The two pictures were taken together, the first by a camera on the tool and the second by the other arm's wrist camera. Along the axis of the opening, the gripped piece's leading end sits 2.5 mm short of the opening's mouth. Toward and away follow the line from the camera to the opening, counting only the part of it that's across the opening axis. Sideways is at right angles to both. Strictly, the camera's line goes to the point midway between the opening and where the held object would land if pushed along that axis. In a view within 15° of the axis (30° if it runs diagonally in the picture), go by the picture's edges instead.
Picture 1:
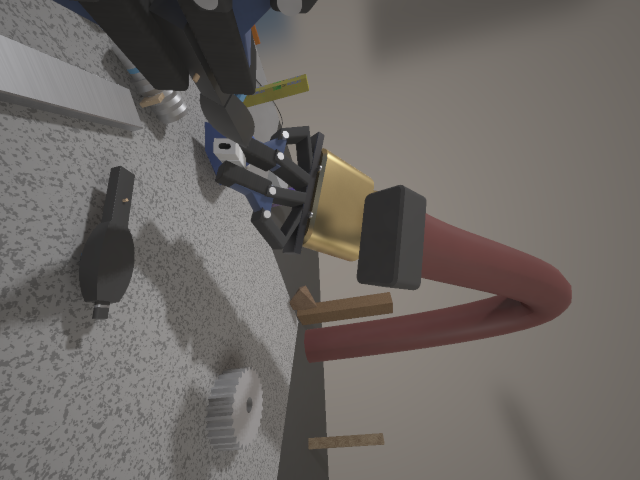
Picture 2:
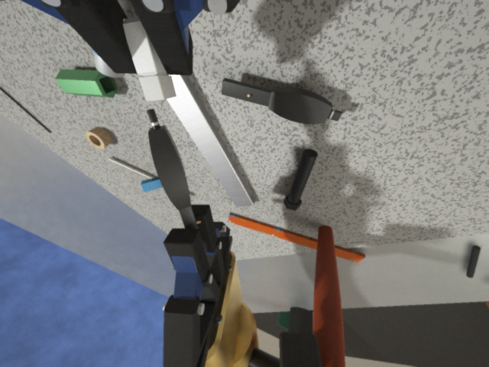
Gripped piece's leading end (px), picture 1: (243, 144)
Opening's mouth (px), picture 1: (224, 146)
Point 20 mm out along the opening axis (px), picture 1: (210, 125)
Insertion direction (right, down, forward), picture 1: [-0.06, 0.04, 1.00]
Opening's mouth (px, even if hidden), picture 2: (162, 98)
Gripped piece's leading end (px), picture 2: (150, 109)
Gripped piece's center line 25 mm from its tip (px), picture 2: (172, 171)
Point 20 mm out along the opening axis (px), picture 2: (176, 146)
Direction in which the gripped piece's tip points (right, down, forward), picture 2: [-0.14, -0.86, -0.48]
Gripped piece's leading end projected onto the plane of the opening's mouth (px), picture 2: (147, 102)
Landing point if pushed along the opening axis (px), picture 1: (244, 146)

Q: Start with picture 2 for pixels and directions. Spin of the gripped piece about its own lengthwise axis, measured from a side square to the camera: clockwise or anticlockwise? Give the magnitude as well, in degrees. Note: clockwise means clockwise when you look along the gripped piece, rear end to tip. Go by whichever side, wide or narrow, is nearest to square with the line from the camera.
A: Unclear from this view: somewhere between 3° clockwise and 26° anticlockwise. I'd look again from closer, or from another side.

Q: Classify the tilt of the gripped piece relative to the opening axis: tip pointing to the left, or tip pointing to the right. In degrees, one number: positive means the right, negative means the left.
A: -2

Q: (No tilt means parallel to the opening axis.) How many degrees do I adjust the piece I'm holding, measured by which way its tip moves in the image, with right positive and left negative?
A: 2°

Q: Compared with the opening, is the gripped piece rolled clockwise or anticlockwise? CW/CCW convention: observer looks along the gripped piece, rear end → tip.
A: Clockwise

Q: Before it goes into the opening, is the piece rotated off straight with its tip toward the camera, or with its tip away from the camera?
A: It's rotated with its tip away from the camera.

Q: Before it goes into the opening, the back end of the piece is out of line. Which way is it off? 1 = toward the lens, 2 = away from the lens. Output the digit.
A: 1

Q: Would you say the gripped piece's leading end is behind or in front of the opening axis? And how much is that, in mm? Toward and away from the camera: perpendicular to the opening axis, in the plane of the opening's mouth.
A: 8.4 mm in front

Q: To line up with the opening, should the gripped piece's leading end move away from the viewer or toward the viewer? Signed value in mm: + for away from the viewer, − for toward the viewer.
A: 8.4

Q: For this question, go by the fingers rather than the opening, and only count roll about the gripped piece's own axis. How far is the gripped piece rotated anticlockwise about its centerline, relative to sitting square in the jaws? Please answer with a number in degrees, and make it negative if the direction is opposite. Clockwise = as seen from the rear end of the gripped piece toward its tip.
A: -27
